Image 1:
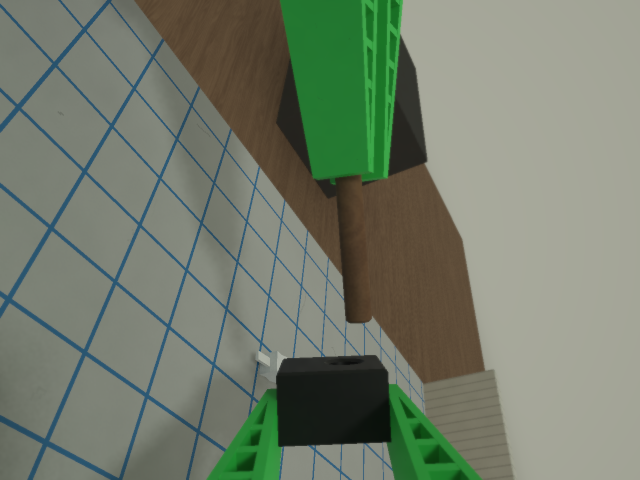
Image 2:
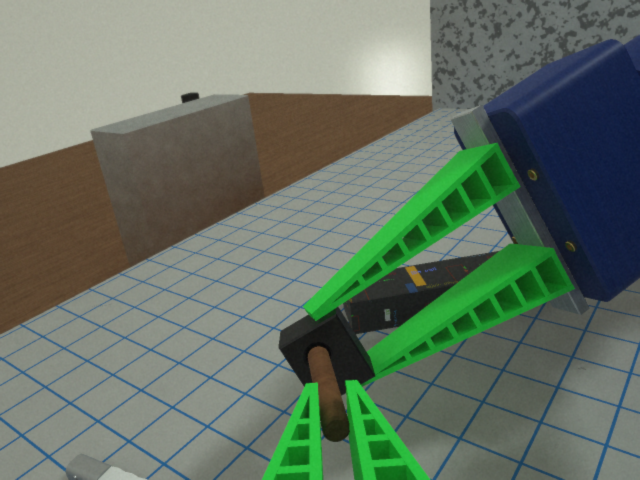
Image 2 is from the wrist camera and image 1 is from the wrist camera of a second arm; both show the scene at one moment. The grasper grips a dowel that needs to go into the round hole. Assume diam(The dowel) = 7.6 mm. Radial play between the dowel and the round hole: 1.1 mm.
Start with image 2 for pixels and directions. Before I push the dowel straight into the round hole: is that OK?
No. Swing the dowel's tail end 4° left, pivoting on its tip. Move the dowel 5.1 mm farther from the camera. Then push it straight in.
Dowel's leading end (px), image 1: (358, 321)
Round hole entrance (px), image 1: (344, 361)
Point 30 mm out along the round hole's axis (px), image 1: (340, 258)
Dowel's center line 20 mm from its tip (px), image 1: (353, 252)
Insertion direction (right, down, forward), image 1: [0.04, 1.00, -0.06]
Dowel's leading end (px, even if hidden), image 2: (318, 355)
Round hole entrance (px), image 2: (318, 356)
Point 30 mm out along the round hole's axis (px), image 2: (320, 393)
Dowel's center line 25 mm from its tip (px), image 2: (325, 387)
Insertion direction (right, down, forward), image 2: [-0.03, -0.18, 0.98]
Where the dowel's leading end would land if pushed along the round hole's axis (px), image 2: (317, 343)
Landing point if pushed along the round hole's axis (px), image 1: (360, 362)
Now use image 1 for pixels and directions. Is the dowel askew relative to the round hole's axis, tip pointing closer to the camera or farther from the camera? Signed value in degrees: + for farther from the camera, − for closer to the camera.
4
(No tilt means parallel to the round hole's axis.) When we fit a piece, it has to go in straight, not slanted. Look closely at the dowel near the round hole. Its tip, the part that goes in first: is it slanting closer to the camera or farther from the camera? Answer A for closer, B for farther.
B
